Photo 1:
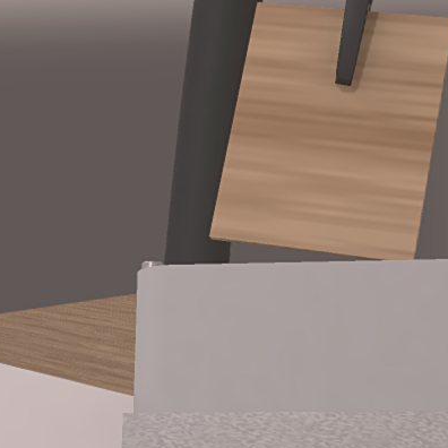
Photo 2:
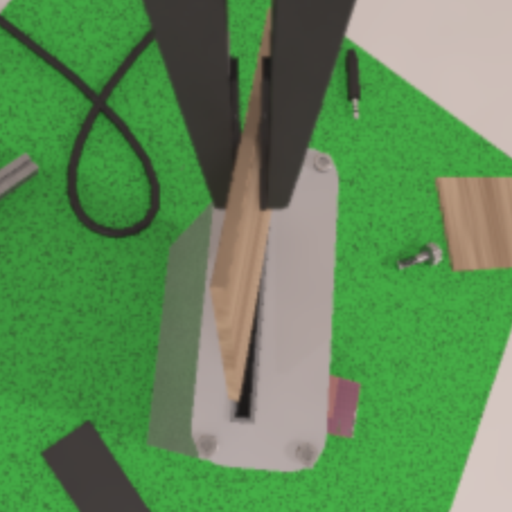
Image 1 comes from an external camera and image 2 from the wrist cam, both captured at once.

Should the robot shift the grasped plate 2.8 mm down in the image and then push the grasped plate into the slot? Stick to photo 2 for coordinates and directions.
No. Swing the grasped plate's rear end 10° down in the image, pivoting on its leading end. Roll it 5° counterclockwise, as seen from its rear end. Then make that move, and push it straight in.

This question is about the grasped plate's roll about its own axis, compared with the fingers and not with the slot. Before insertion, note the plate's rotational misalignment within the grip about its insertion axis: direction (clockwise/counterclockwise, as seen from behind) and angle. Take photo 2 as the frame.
Clockwise, 10°

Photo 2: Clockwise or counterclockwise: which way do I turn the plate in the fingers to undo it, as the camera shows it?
counterclockwise
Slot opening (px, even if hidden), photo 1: (300, 279)
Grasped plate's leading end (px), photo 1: (309, 251)
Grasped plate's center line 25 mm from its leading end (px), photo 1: (323, 174)
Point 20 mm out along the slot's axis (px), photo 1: (300, 216)
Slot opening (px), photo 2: (250, 312)
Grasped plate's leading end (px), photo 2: (251, 297)
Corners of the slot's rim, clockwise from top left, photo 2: (251, 213), (265, 214), (250, 418), (234, 417)
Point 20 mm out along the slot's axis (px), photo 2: (250, 298)
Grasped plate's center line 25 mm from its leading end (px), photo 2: (251, 261)
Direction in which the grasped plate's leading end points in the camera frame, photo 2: [0.02, 0.42, 0.91]
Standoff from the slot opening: 8.7 mm
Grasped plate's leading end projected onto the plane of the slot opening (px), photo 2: (252, 303)
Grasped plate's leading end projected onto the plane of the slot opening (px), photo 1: (309, 279)
